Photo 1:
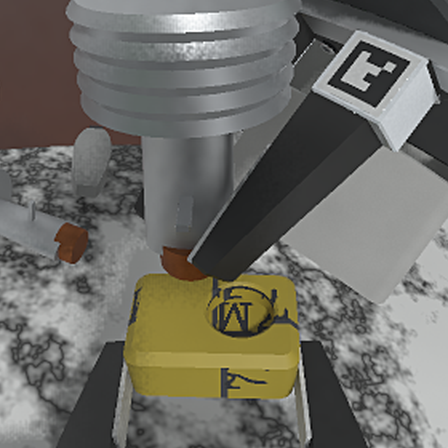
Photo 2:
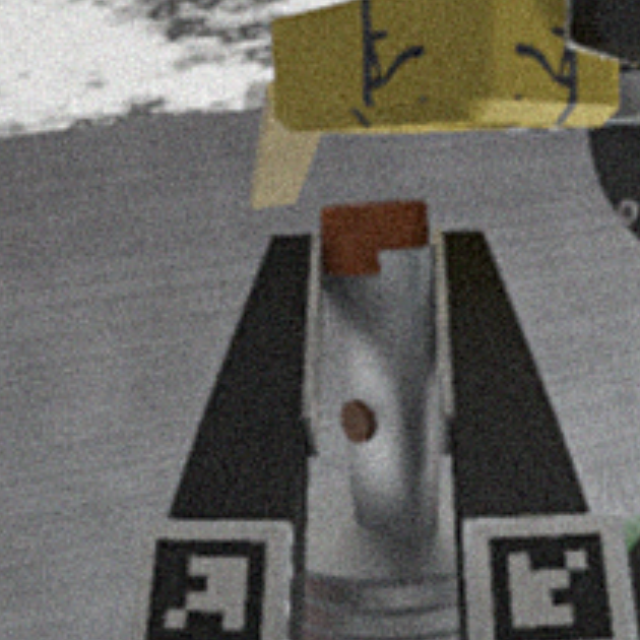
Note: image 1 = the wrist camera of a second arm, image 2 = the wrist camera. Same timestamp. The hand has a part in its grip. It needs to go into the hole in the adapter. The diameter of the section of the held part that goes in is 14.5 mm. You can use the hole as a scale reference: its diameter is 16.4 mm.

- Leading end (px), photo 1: (191, 259)
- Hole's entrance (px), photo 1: (240, 308)
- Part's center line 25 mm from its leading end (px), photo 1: (188, 174)
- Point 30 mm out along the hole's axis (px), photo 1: (244, 211)
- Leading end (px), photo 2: (373, 203)
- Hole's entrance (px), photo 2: (470, 126)
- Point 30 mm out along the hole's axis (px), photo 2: (472, 357)
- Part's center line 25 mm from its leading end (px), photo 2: (385, 386)
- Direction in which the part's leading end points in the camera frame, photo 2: [-0.06, -0.99, -0.13]
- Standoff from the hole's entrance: 9.9 mm
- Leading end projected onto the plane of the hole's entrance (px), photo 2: (371, 129)
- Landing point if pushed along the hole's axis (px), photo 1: (193, 287)

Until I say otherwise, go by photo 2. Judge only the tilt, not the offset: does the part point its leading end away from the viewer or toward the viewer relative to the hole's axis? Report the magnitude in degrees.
0°

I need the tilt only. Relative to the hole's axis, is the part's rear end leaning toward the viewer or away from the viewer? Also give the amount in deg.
0°

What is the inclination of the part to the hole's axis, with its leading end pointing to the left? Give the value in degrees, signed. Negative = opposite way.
3

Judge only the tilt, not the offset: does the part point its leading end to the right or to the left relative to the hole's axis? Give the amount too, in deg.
Left, 3°

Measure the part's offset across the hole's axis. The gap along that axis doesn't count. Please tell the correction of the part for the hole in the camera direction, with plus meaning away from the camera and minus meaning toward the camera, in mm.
-4.5 mm

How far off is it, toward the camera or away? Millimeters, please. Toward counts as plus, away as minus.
-4.5 mm

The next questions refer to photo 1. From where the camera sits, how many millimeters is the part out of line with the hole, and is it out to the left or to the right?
11.5 mm, to the left

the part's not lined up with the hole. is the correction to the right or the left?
to the right
